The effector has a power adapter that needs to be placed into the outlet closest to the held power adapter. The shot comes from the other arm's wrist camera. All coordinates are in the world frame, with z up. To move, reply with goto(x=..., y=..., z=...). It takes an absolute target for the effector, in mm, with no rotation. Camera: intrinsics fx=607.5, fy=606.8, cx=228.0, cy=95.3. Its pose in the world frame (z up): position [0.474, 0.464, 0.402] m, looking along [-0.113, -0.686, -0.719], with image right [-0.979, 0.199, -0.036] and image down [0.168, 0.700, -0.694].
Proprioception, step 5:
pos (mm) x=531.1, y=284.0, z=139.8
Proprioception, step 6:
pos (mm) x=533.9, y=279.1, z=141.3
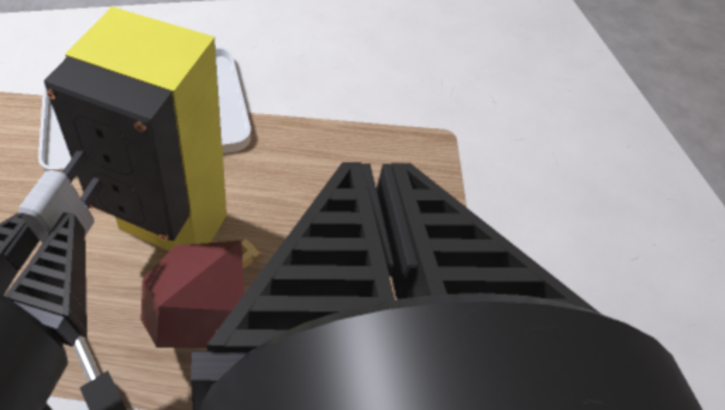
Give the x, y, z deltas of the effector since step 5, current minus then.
x=2.8, y=-4.9, z=1.5
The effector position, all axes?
x=533.9, y=279.1, z=141.3
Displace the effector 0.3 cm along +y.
goto(x=533.9, y=282.1, z=141.3)
